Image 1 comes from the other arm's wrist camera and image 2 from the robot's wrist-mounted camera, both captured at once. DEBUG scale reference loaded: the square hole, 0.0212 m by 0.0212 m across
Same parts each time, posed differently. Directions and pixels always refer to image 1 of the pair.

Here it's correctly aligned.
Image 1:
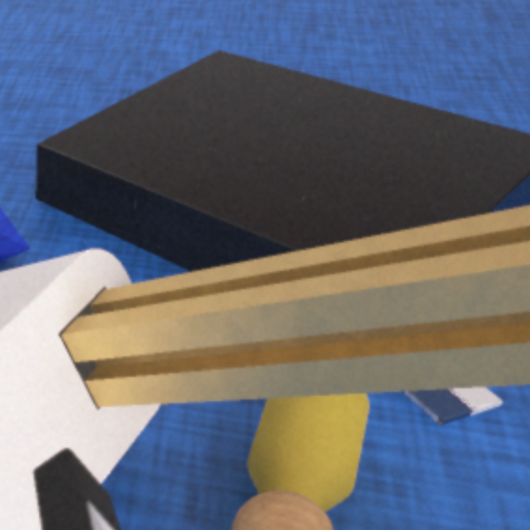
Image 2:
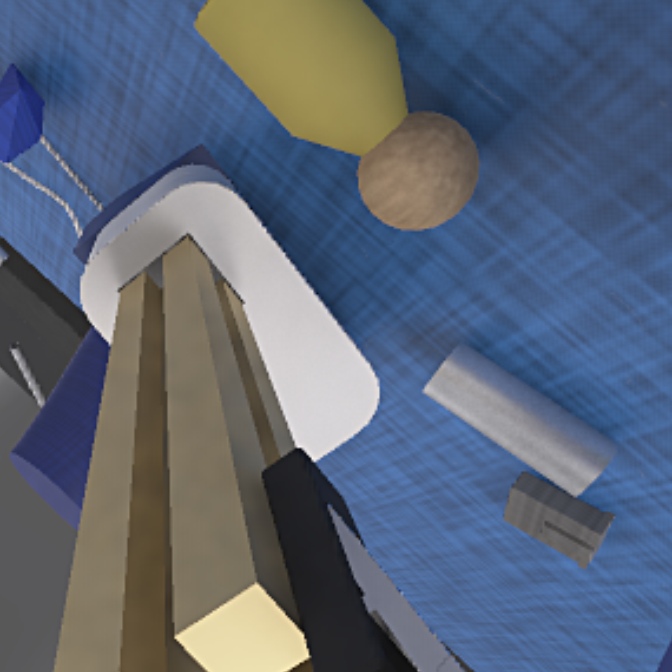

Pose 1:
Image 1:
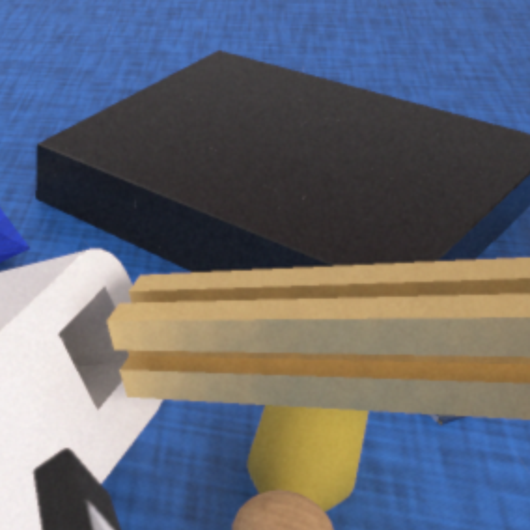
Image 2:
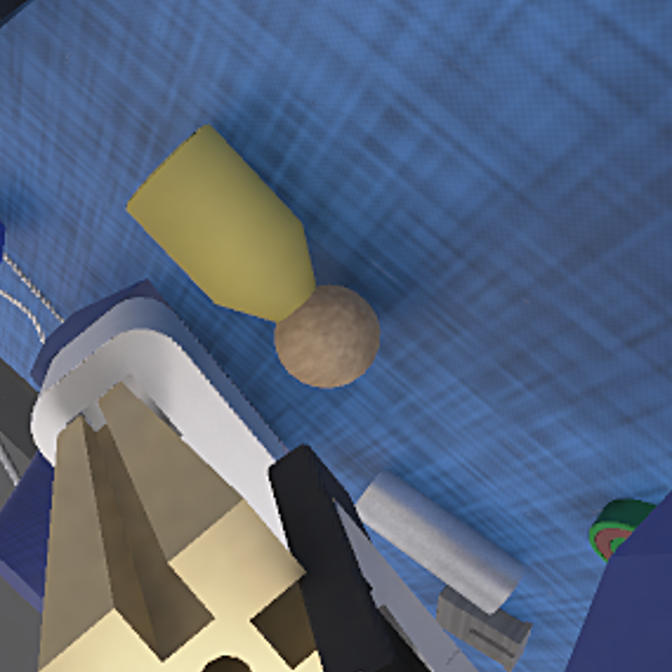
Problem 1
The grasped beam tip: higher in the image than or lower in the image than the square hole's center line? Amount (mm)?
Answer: Higher, 1.7 mm

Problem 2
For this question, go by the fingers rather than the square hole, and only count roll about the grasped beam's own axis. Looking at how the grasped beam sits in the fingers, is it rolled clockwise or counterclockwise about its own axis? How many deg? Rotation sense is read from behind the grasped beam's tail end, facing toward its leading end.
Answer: Counterclockwise, 1.1°

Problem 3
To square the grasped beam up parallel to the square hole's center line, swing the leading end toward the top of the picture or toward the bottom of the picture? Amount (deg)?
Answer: Down, 7.4°

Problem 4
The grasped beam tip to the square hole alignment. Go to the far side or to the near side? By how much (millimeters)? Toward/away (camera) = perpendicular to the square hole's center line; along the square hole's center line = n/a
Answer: Near side, 1.2 mm

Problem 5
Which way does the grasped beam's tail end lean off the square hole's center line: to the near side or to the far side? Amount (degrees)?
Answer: Far side, 11.9°
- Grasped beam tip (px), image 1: [133, 335]
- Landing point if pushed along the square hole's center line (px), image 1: [103, 339]
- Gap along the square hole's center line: 8.6 mm

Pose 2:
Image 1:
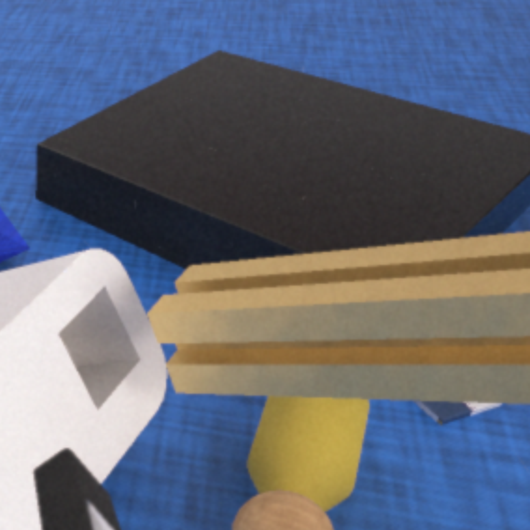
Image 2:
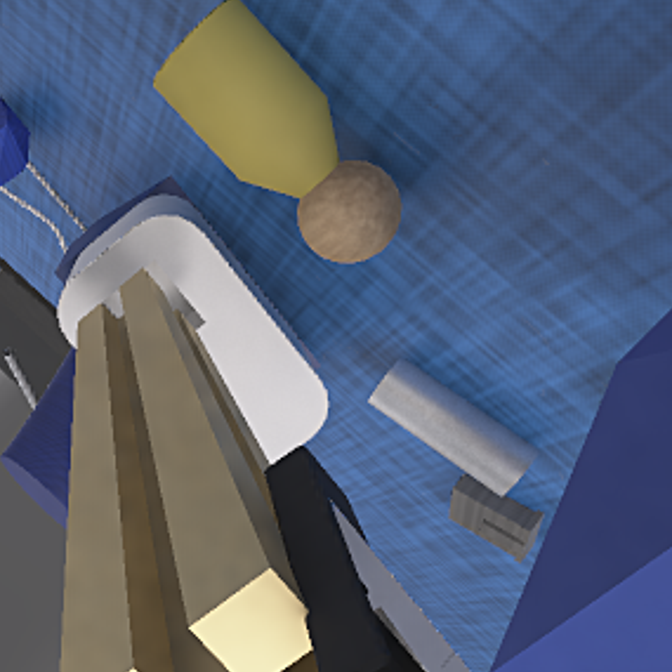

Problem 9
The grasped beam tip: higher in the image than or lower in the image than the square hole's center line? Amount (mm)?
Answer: Higher, 1.8 mm

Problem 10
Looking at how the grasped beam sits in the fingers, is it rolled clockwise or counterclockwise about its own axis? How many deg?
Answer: 0.0°

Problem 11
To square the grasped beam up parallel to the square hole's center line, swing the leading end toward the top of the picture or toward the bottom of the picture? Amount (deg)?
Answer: Down, 5.1°

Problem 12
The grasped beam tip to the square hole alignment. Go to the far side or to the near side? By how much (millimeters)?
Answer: Near side, 3.5 mm

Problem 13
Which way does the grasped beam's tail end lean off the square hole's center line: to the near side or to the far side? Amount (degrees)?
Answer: Far side, 2.3°
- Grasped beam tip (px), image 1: [182, 328]
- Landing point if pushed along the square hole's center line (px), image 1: [109, 338]
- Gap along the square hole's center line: 19.9 mm

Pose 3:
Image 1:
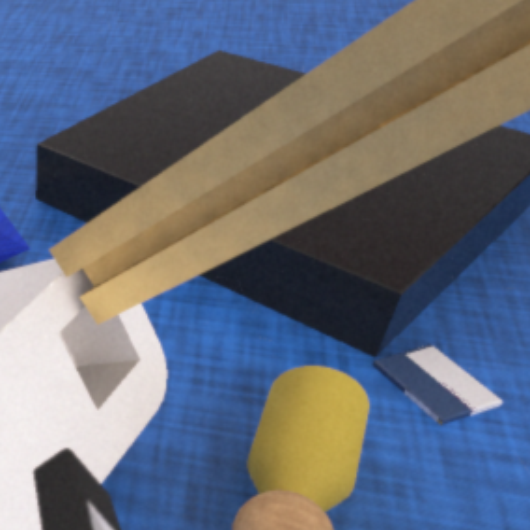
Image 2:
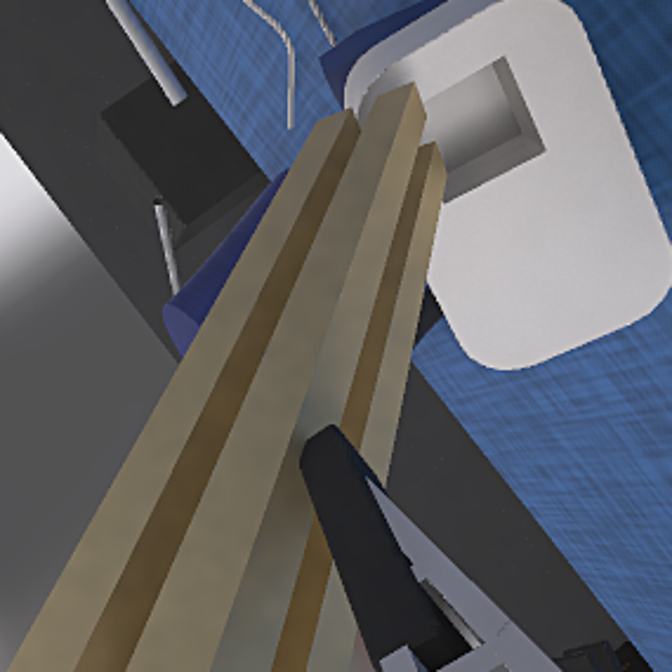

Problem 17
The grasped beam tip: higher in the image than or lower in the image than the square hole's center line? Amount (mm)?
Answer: Higher, 18.1 mm

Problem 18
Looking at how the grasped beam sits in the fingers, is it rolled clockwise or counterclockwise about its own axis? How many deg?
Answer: Clockwise, 13.2°

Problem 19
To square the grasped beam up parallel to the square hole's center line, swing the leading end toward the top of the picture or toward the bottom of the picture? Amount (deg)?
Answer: Up, 12.6°

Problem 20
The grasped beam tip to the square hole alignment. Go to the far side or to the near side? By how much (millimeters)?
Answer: Far side, 0.2 mm

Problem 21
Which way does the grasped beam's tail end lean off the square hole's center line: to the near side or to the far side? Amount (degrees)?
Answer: Near side, 8.6°
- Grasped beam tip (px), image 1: [99, 268]
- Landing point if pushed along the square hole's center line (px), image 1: [88, 271]
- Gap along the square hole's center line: 3.3 mm

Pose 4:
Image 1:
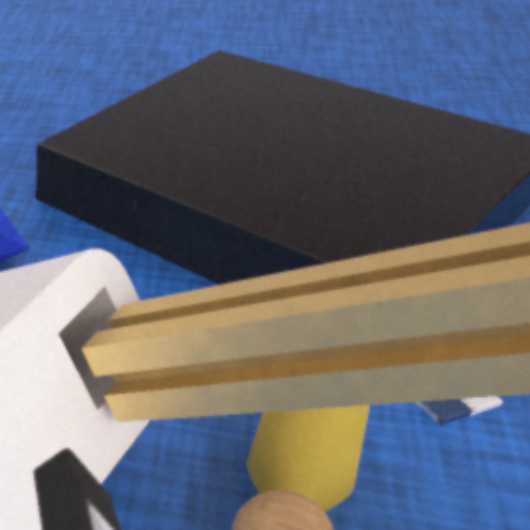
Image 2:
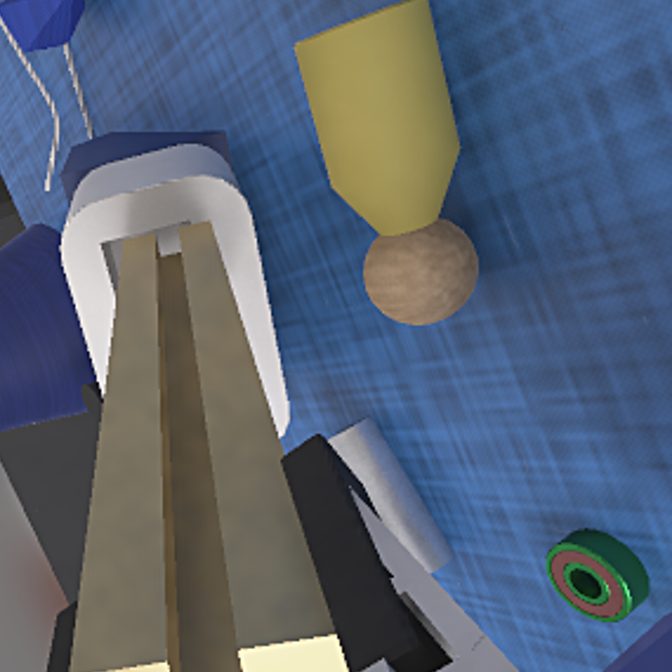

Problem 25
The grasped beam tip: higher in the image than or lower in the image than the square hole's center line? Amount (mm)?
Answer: Lower, 4.0 mm

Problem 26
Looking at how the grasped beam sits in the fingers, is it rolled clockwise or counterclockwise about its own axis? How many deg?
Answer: Clockwise, 26.8°

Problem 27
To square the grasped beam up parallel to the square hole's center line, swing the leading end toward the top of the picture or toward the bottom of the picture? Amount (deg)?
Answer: Up, 1.4°

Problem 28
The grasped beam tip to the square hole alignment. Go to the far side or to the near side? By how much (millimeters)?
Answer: Near side, 2.6 mm

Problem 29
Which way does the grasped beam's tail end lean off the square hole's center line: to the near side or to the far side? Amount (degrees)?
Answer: Far side, 2.4°
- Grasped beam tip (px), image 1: [119, 362]
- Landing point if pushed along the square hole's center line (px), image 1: [110, 363]
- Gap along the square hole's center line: 2.7 mm
